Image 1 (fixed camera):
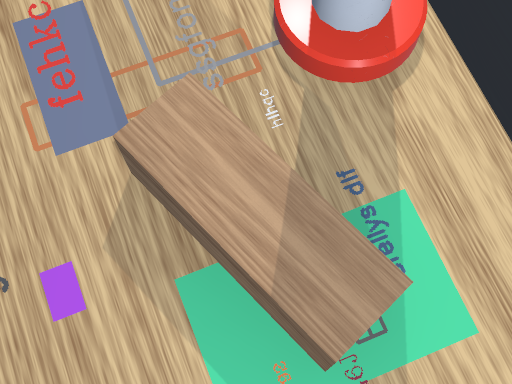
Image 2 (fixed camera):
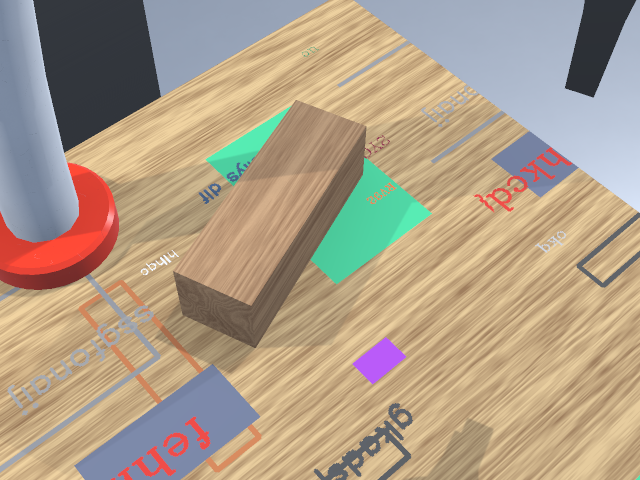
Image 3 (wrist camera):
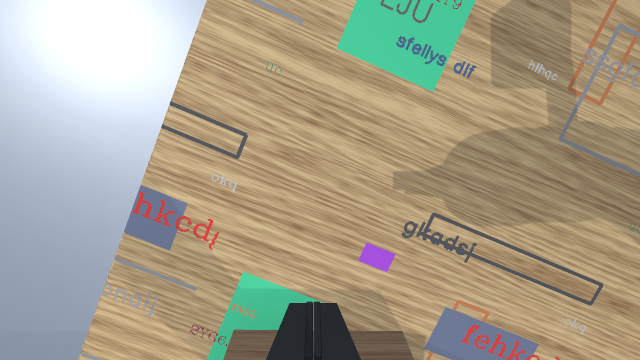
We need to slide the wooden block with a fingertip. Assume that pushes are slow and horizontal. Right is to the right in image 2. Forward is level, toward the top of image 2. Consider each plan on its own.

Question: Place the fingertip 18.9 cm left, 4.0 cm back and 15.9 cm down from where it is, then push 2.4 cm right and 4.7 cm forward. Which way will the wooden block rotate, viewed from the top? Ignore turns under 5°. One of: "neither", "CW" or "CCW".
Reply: neither

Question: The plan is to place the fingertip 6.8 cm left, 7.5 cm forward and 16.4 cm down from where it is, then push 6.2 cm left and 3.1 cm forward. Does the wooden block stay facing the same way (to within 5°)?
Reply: No.

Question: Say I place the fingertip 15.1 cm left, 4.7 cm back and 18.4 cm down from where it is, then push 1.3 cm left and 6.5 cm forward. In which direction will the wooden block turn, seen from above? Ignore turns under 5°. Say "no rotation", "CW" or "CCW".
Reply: CW

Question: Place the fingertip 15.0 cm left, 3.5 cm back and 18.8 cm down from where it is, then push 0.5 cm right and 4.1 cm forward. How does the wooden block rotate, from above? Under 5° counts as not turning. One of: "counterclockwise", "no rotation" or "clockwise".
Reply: no rotation

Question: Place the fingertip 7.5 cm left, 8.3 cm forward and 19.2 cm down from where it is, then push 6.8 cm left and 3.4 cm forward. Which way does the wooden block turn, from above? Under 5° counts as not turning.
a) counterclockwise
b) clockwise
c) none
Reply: a

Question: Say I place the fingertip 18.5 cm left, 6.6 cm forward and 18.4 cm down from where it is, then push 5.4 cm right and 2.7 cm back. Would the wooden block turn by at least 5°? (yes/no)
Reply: yes

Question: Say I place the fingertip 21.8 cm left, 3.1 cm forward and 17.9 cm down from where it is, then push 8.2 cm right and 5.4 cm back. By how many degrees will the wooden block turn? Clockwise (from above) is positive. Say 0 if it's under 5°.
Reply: -37

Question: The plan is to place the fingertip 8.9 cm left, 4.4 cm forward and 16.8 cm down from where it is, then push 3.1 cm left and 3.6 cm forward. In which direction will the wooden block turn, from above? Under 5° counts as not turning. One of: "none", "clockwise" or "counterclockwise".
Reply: counterclockwise

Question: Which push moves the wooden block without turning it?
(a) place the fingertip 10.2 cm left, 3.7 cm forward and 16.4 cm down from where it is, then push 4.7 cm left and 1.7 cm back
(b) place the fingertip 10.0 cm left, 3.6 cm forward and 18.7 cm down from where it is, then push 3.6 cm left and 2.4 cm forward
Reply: (b)
